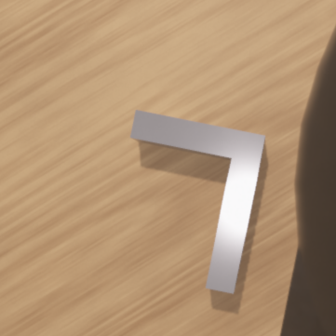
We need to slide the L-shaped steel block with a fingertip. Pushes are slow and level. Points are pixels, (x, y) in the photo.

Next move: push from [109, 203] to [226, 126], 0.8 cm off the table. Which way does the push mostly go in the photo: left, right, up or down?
right

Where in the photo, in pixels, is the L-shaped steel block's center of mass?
[216, 182]

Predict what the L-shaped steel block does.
It slides, and turns clockwise by about 30° (seen from above).
